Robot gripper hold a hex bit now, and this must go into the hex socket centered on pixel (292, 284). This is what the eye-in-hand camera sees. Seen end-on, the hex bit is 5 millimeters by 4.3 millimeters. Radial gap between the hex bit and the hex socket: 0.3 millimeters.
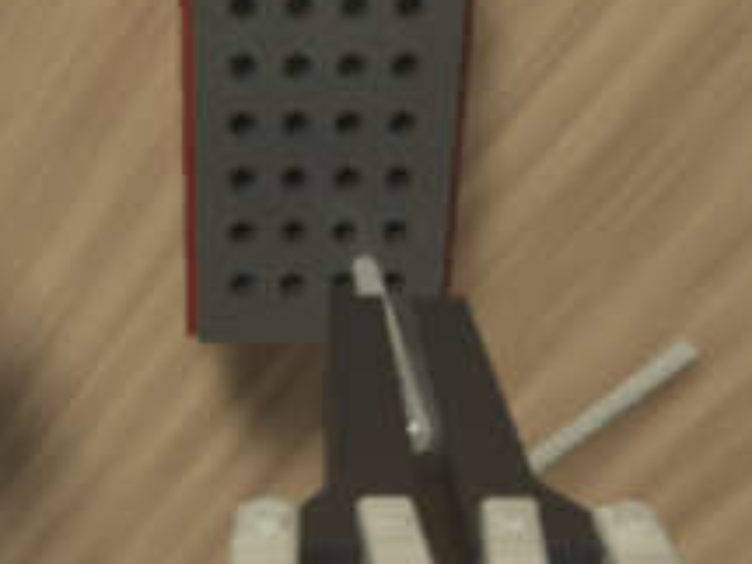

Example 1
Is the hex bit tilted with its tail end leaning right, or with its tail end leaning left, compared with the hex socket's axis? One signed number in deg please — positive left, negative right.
1
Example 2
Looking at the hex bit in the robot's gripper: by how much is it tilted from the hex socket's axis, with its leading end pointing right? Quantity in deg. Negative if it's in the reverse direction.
1
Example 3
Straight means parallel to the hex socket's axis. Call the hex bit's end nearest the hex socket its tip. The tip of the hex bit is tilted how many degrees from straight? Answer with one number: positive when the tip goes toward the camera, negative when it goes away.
-3°
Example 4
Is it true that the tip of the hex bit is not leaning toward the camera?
Yes
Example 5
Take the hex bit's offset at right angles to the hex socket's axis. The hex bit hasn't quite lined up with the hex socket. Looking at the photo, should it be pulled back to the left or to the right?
It should be pulled back to the left.
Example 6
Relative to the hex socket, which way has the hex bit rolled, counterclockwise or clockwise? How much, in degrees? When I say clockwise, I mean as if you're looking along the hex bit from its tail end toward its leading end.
Unclear from this view: probably between 11° clockwise and 25° counterclockwise. I'd look again from closer, or from another side.
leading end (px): (364, 267)
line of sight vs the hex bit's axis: 20°
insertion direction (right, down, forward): [-0.05, -0.45, 0.89]
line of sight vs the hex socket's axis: 23°
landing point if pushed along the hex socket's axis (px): (364, 266)
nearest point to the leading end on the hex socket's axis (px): (292, 285)
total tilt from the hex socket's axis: 3°
